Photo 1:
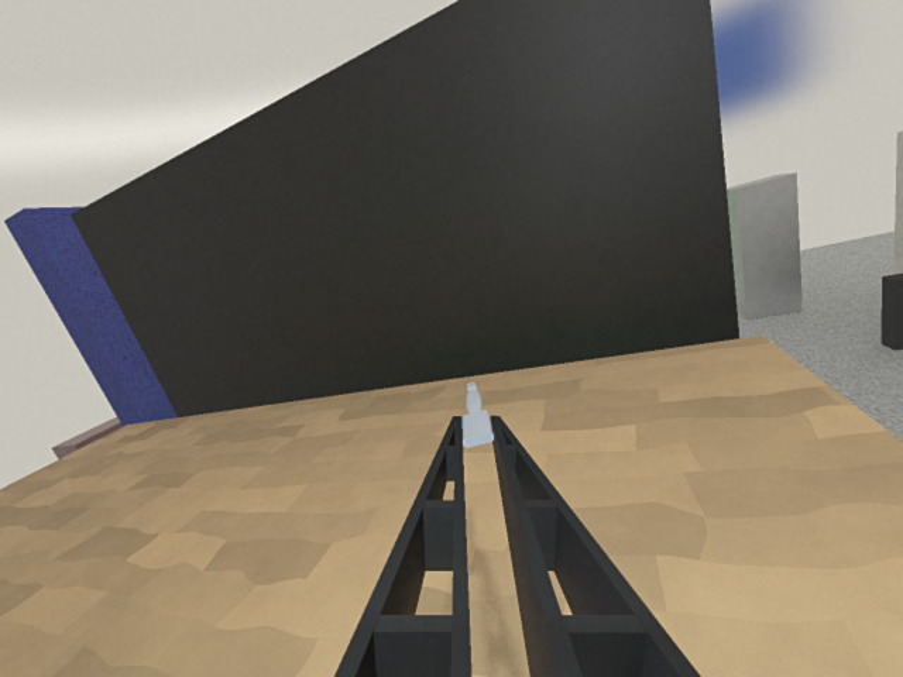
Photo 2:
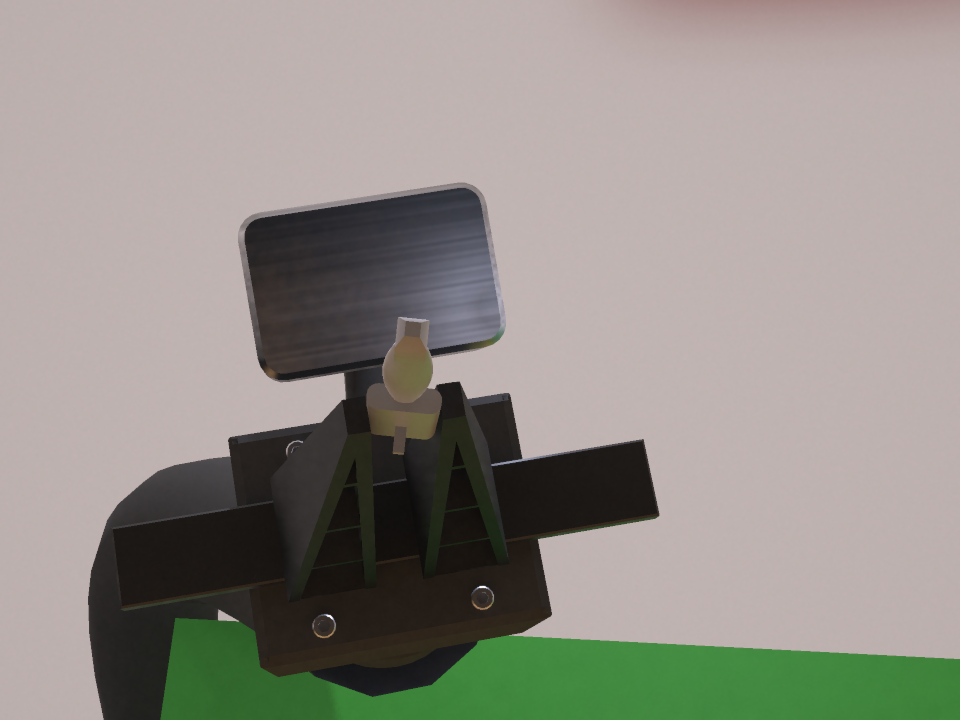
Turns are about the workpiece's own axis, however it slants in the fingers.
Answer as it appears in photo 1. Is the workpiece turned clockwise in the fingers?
No
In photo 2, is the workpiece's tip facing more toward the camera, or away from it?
Toward
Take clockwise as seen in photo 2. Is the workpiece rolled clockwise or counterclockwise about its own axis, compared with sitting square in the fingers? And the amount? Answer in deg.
Clockwise, 15.3 deg
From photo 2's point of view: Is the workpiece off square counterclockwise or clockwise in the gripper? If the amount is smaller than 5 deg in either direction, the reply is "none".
Clockwise
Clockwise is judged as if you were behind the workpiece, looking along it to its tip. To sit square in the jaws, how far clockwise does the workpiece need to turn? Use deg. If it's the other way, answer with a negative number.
15.3
